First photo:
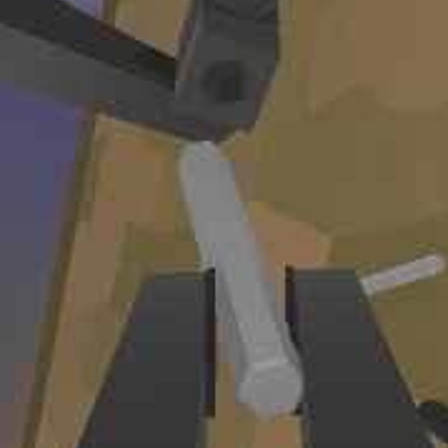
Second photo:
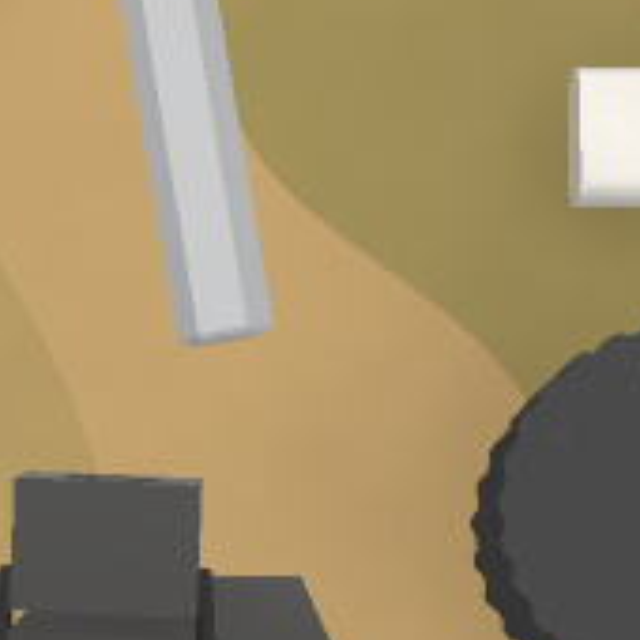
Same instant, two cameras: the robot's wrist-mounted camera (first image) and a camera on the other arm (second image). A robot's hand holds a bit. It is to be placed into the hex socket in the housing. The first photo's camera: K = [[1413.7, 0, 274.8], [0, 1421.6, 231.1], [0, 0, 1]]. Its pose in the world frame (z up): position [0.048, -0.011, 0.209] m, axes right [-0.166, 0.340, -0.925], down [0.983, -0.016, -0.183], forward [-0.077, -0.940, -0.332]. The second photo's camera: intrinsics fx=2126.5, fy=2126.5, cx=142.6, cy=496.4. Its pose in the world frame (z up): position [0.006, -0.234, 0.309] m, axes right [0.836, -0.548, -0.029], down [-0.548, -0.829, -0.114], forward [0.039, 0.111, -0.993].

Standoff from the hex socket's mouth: 11 mm
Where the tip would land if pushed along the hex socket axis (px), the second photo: (219, 483)
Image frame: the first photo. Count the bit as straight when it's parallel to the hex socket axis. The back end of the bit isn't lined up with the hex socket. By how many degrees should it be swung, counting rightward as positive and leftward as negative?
-7°
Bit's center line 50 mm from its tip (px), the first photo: (245, 300)
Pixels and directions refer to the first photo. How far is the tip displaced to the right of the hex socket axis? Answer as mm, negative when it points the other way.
-3
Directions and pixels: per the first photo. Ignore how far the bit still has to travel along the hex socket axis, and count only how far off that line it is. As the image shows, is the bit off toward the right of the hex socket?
No
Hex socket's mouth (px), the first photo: (226, 83)
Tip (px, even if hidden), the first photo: (201, 161)
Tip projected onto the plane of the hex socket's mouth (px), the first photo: (203, 127)
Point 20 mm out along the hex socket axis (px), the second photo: (122, 212)
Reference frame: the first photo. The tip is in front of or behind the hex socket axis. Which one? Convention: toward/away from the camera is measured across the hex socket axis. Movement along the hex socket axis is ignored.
Behind
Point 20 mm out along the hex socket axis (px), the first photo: (226, 146)
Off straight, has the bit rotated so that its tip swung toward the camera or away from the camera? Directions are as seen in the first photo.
Away from the camera
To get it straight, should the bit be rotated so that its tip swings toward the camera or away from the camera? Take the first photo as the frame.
Toward the camera
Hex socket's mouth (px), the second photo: (111, 478)
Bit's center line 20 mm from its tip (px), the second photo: (181, 76)
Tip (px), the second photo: (226, 338)
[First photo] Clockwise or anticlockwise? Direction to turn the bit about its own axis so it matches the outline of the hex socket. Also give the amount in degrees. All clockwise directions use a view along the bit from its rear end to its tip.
Anticlockwise, 3°
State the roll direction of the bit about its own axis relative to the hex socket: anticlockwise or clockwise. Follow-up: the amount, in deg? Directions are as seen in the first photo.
Clockwise, 3°
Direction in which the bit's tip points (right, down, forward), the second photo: [0.17, 0.99, -0.01]
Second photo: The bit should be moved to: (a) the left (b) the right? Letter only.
a
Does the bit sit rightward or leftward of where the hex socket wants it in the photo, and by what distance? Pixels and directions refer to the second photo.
Rightward, 8 mm
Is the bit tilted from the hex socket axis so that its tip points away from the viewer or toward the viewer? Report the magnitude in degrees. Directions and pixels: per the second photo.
Toward, 3°
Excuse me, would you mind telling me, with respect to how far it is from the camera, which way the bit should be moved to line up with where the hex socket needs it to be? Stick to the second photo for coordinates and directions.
Farther from the camera
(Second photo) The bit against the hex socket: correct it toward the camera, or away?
away
